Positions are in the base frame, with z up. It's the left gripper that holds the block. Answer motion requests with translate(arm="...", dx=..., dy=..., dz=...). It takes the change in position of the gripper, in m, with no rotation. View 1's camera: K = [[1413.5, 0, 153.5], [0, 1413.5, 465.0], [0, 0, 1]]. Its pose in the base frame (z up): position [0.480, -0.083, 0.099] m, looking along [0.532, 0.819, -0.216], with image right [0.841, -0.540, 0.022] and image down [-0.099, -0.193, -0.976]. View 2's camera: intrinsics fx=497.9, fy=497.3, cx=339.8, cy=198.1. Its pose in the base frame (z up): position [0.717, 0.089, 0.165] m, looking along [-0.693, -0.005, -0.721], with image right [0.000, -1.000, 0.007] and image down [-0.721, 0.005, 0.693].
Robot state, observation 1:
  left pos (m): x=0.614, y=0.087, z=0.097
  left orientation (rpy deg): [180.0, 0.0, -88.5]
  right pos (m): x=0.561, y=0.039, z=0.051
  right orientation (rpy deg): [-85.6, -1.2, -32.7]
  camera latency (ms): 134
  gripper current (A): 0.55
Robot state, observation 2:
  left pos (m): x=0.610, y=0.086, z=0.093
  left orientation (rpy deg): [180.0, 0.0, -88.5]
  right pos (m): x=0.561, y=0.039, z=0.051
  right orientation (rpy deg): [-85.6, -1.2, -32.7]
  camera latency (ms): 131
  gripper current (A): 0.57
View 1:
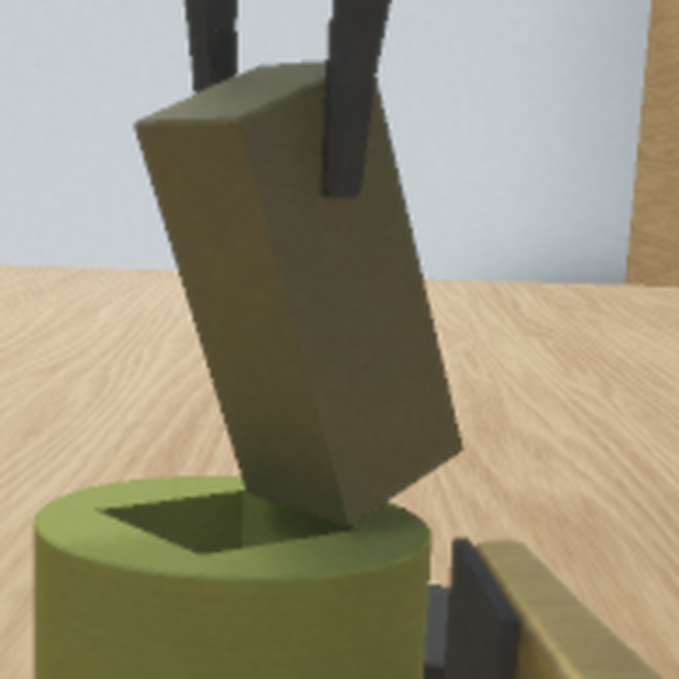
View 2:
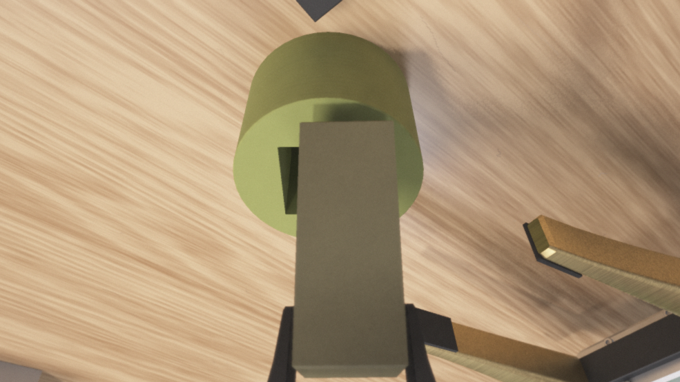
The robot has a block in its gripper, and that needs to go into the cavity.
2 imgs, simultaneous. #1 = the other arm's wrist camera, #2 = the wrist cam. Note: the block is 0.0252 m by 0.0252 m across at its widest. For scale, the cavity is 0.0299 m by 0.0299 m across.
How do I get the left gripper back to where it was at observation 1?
translate(arm="left", dx=0.004, dy=0.001, dz=0.004)
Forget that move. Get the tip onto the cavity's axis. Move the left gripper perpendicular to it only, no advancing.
translate(arm="left", dx=-0.021, dy=0.006, dz=0.000)
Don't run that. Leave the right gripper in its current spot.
translate(arm="right", dx=0.000, dy=0.000, dz=0.000)
